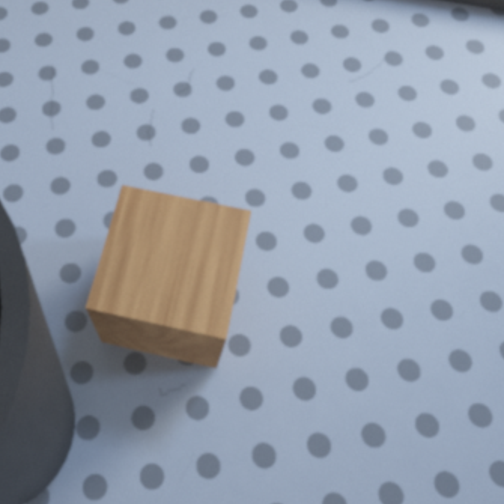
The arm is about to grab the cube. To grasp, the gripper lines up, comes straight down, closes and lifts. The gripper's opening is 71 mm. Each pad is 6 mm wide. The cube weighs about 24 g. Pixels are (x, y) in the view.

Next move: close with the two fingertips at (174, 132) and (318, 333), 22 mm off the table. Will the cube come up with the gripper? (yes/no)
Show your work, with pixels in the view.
Way in: clear.
The fingers overlap it by 12 mm from their tips.
They meet a corner or a slope.
That's too steep for friction to hold.
Answer: no
